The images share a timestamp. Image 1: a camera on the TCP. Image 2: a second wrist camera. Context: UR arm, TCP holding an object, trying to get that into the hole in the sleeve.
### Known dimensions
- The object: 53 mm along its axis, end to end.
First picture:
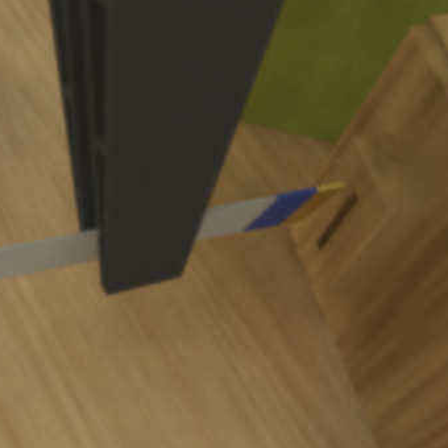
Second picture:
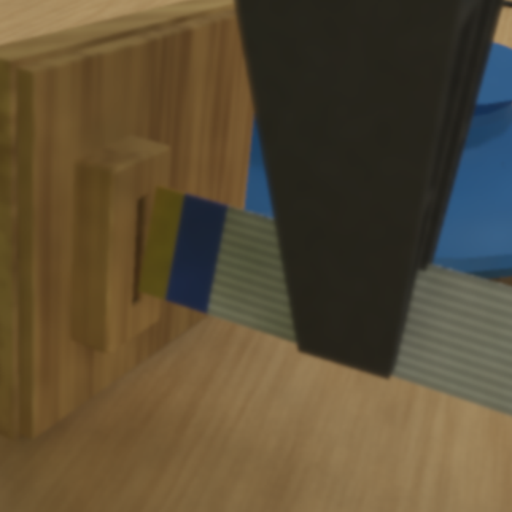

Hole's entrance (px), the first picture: (334, 222)
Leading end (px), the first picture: (322, 202)
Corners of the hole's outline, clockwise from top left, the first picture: (352, 189), (357, 199), (318, 251), (314, 242)
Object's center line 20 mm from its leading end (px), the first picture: (192, 227)
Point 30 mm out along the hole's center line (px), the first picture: (138, 250)
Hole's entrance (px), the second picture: (139, 251)
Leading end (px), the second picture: (148, 238)
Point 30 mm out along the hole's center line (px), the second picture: (350, 322)
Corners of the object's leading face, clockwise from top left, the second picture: (156, 185), (159, 185), (140, 290), (138, 291)
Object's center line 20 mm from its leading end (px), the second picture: (292, 283)
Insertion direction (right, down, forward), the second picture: [-0.86, -0.29, 0.42]
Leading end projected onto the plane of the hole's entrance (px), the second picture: (132, 233)
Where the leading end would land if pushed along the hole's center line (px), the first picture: (337, 199)
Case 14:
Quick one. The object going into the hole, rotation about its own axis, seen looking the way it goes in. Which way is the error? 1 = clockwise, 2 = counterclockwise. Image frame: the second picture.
1
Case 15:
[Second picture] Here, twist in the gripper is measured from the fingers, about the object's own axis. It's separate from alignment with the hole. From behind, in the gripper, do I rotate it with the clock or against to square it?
against
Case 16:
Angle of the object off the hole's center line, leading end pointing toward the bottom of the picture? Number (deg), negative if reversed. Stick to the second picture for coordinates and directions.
1
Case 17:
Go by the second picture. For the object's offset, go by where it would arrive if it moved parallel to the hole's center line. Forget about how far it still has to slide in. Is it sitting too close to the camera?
Yes
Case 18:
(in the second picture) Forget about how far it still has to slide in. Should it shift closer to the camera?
No
